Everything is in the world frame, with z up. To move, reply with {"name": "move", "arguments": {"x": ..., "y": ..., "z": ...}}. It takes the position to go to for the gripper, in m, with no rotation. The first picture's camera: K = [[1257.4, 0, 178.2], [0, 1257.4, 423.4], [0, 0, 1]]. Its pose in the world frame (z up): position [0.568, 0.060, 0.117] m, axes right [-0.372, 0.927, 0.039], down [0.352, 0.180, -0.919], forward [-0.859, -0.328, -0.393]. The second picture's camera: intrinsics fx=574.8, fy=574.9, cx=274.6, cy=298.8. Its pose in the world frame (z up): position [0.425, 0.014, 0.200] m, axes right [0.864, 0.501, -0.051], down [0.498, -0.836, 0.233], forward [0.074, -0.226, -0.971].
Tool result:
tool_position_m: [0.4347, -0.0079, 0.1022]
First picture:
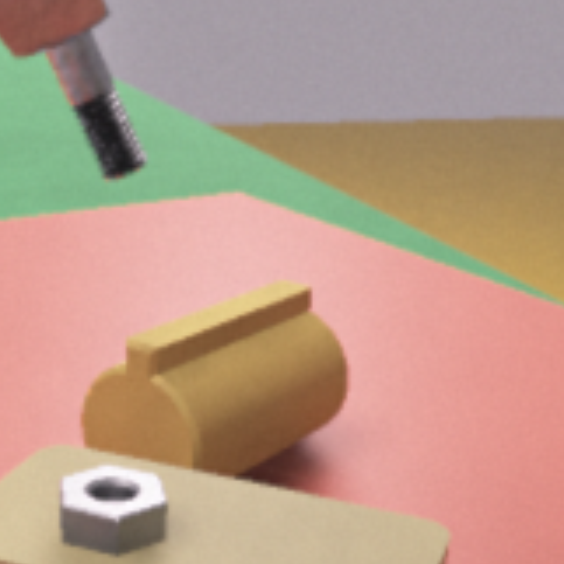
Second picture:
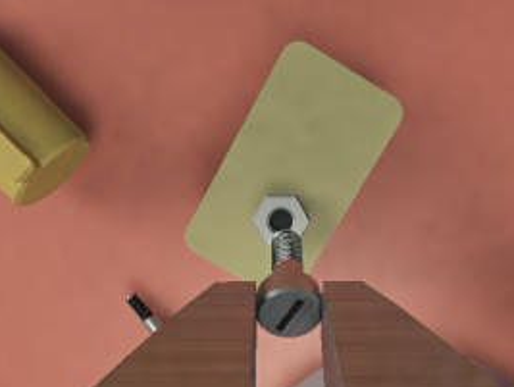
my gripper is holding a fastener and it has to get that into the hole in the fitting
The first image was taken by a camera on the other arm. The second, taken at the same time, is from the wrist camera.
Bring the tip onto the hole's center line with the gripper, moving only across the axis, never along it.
{"name": "move", "arguments": {"x": 0.4325, "y": -0.0098, "z": 0.1022}}
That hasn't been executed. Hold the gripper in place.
{"name": "move", "arguments": {"x": 0.4347, "y": -0.0079, "z": 0.1022}}
